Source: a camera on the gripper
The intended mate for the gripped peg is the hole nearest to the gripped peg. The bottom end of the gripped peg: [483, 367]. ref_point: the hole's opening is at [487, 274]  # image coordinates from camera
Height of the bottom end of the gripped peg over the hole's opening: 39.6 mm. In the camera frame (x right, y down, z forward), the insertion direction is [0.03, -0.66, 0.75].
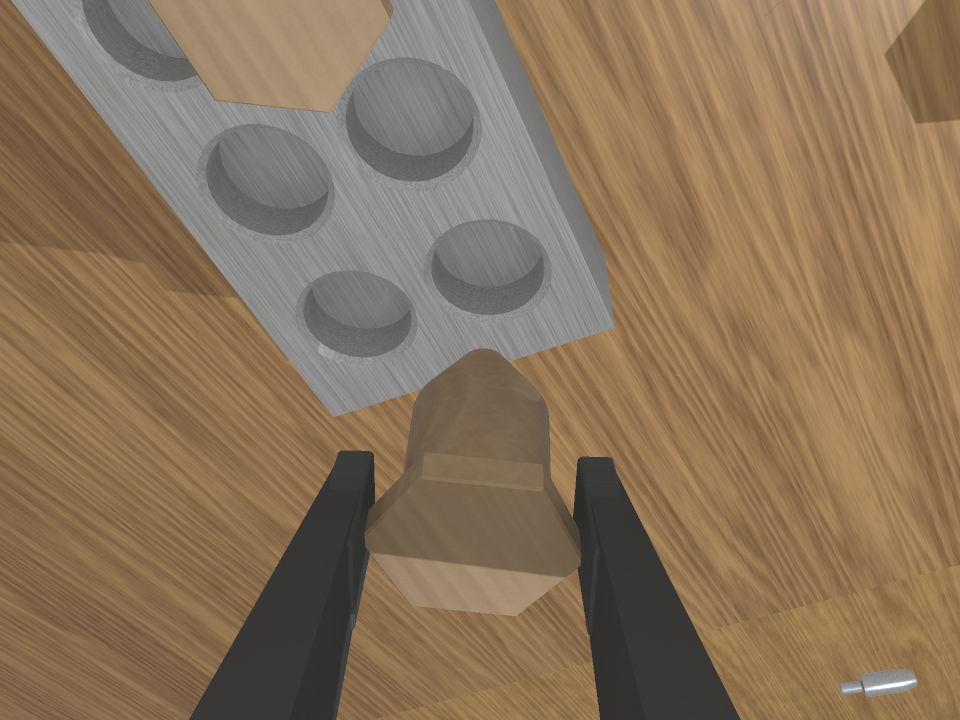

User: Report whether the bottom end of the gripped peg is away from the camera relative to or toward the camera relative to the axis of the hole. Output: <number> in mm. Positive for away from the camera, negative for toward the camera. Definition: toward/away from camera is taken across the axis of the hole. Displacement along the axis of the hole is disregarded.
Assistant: +0.1
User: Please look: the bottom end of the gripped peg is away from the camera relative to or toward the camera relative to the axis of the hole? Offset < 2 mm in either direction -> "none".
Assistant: none
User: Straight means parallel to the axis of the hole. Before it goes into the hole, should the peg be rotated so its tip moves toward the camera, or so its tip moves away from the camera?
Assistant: It should be rotated so its tip moves toward the camera.
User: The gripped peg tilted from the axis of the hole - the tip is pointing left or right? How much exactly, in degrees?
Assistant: 0.9 deg right
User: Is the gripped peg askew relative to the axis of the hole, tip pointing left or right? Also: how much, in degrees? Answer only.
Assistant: 0.9 deg right
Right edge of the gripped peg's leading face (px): [508, 369]
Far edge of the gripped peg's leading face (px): [483, 386]
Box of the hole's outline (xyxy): [430, 225, 544, 319]
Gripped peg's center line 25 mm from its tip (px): [479, 437]
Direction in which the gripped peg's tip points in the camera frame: [0.04, -0.62, 0.79]
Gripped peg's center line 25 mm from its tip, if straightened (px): [481, 441]
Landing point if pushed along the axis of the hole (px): [487, 274]
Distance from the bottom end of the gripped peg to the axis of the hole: 0.1 mm
